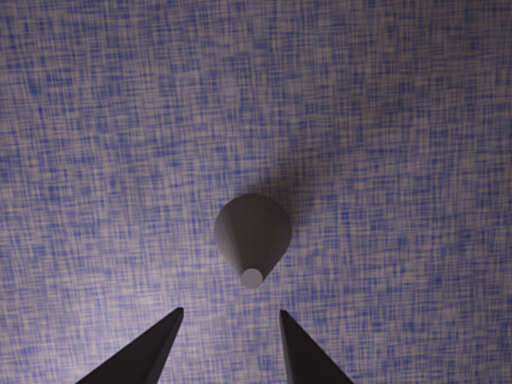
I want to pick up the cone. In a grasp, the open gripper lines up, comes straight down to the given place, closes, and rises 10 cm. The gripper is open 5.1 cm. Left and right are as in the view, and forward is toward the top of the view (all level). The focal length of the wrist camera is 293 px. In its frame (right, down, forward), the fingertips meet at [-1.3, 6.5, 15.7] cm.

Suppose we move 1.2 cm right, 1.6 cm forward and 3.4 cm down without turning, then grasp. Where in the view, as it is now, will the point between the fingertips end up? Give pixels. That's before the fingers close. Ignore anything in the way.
[254, 261]

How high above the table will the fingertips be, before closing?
7.9 cm

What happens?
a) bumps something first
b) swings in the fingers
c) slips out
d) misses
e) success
e
